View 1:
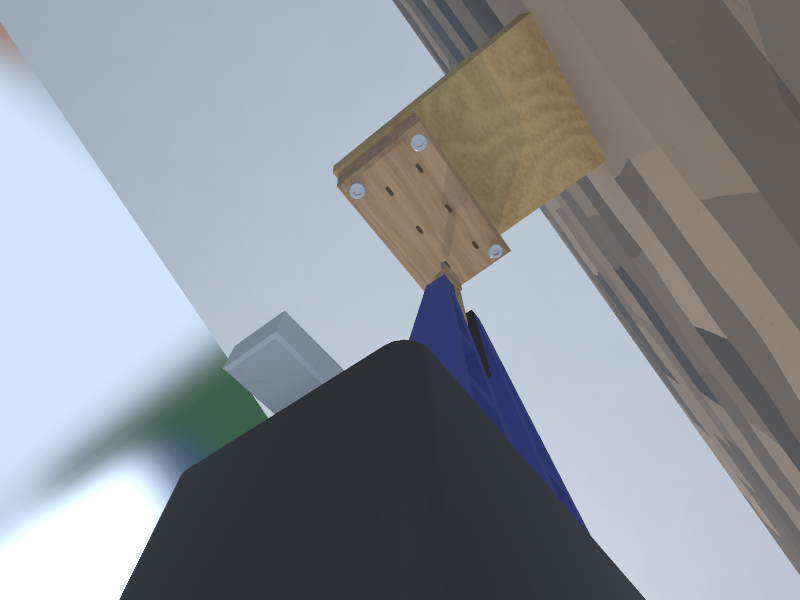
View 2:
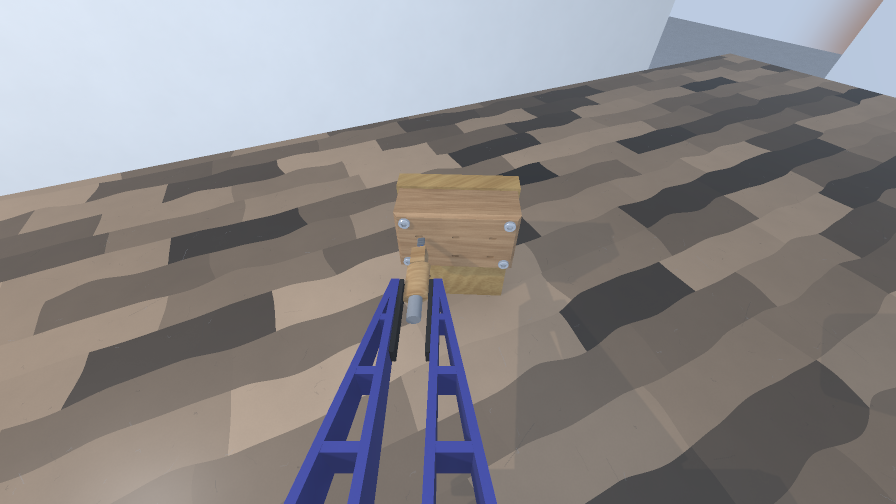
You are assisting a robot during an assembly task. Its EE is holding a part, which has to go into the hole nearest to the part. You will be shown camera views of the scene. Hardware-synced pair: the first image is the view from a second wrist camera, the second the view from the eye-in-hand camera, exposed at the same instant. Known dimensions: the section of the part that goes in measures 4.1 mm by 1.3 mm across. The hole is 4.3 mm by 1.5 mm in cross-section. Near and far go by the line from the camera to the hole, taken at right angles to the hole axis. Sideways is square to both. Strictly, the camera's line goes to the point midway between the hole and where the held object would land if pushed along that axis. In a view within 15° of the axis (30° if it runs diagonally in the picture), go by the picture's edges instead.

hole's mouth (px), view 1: (447, 265)
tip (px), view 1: (444, 265)
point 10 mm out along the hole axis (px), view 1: (451, 275)
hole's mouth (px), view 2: (419, 236)
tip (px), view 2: (421, 238)
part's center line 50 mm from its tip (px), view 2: (414, 312)
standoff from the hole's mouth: 2.4 mm
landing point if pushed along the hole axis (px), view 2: (421, 235)
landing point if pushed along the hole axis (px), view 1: (443, 263)
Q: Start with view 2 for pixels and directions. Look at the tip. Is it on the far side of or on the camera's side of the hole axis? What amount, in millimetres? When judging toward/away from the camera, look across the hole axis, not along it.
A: camera's side, 0.9 mm
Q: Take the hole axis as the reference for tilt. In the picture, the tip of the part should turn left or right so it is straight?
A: right
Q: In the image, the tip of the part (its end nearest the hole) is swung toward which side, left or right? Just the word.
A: left
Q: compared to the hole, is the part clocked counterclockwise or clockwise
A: counterclockwise
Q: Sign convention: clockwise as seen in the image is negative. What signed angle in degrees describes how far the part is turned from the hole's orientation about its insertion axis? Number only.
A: 11
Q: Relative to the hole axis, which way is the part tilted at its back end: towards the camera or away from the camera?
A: towards
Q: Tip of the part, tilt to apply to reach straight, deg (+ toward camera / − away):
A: 5°
